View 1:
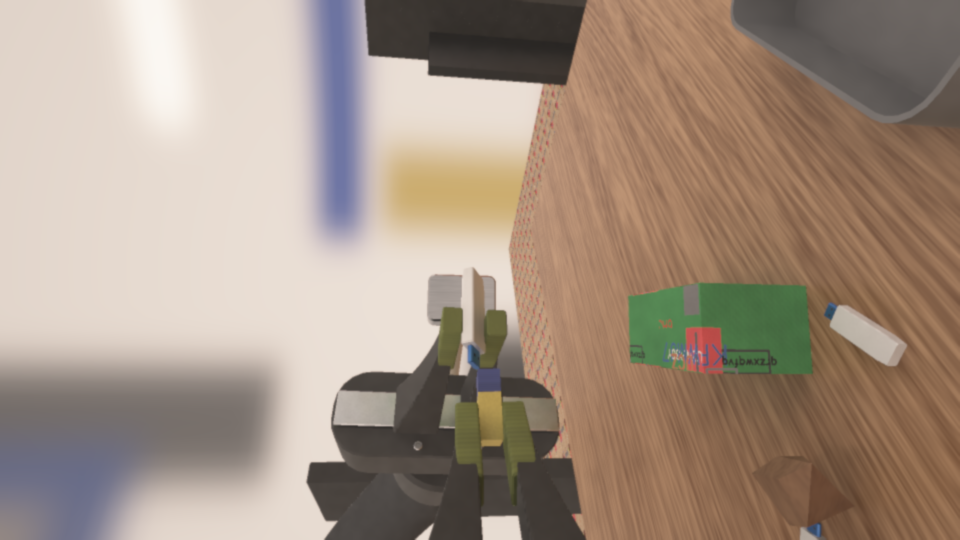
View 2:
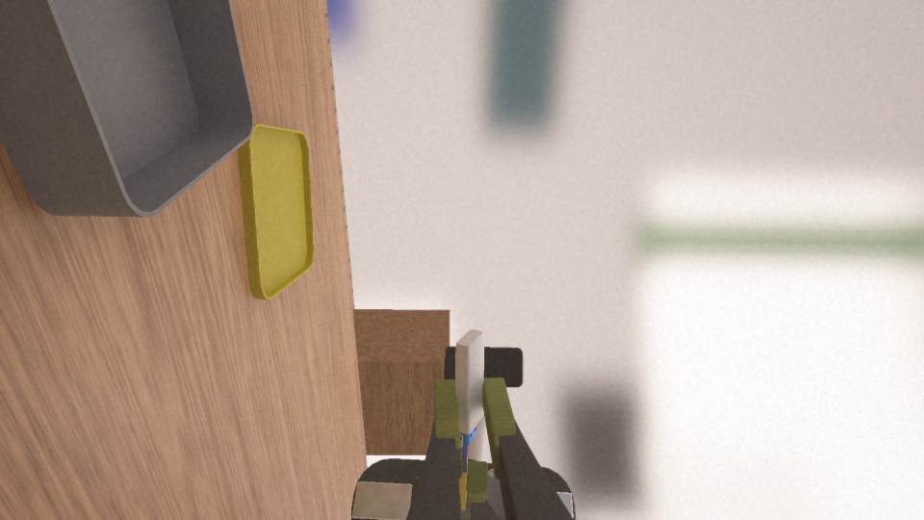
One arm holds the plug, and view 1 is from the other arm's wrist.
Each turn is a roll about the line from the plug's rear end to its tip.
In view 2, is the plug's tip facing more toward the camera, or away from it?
Away
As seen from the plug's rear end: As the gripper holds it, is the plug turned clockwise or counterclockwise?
Clockwise
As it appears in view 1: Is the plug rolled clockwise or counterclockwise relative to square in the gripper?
Counterclockwise
